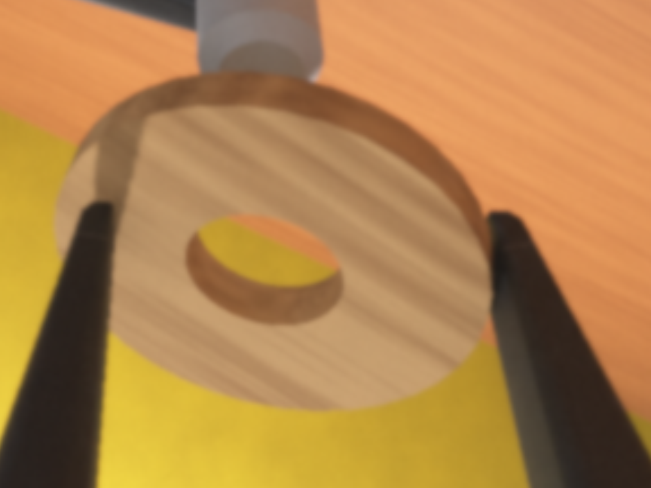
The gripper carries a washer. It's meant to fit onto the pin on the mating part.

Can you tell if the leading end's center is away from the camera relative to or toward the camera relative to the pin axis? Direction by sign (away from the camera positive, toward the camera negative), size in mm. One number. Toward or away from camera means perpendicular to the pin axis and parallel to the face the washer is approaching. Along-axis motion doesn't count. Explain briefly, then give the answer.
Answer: Leading end at (271, 233), pin at (261, 73)
Gap along the axis ≈ 5.0 mm
Pushed straight on, it lands at (269, 189)
Its miss has a component of 116.2 px away from the camera
Scale that way ≈ 8.19 px/mm
Offset = 116.2 / 8.19 = 14.2 mm
Answer: 14.2
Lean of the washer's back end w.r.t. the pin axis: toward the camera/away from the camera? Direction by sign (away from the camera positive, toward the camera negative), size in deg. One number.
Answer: -2
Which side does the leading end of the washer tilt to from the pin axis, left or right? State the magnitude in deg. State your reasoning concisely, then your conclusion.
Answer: Leading end at (271, 233)
10 mm back along its center line: (250, 327)
If it were straight, that would be at (278, 331)
The difference has a component of 26.8 px left
At about 12.52 px/mm, that's 26.8 / 12.52 = 2.1 mm
Its back end leans asin(2.1 / 10) = 12° that way, so its leading end points right
Answer: Right, 12 degrees
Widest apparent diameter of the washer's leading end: 430 px
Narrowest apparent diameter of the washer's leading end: 288 px
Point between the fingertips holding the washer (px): (297, 228)
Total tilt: 13 degrees
